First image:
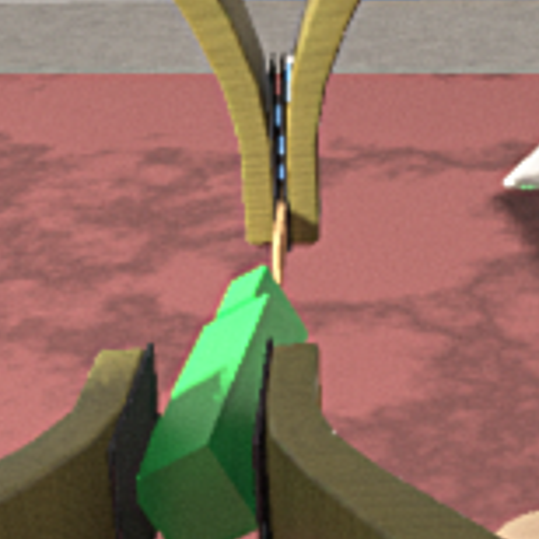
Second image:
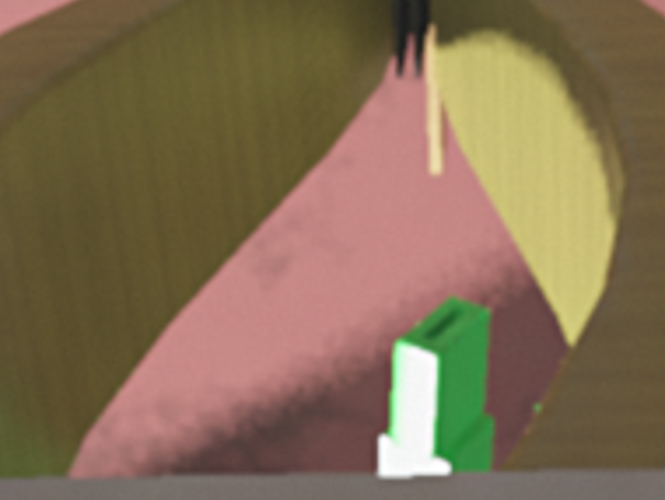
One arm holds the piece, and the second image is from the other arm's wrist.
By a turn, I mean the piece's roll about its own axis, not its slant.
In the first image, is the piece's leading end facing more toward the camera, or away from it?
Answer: Away

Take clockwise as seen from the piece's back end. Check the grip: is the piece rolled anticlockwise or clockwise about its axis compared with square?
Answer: Anticlockwise

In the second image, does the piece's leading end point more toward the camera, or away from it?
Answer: Toward
